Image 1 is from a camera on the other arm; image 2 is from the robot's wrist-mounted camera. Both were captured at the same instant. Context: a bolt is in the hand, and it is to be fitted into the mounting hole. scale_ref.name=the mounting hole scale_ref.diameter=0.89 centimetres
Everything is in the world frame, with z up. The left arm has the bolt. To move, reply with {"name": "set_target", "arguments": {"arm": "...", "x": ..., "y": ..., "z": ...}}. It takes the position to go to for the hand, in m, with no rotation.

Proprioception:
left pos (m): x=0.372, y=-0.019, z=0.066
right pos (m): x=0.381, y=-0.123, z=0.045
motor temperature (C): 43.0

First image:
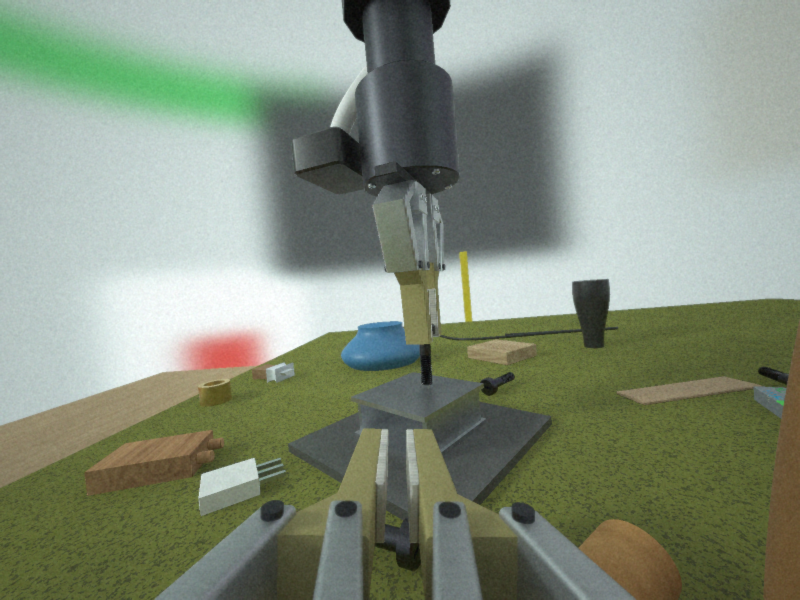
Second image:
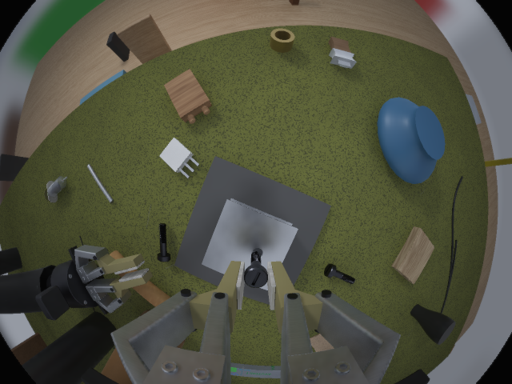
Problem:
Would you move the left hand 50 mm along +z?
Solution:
{"name": "set_target", "arguments": {"arm": "left", "x": 0.372, "y": -0.019, "z": 0.116}}
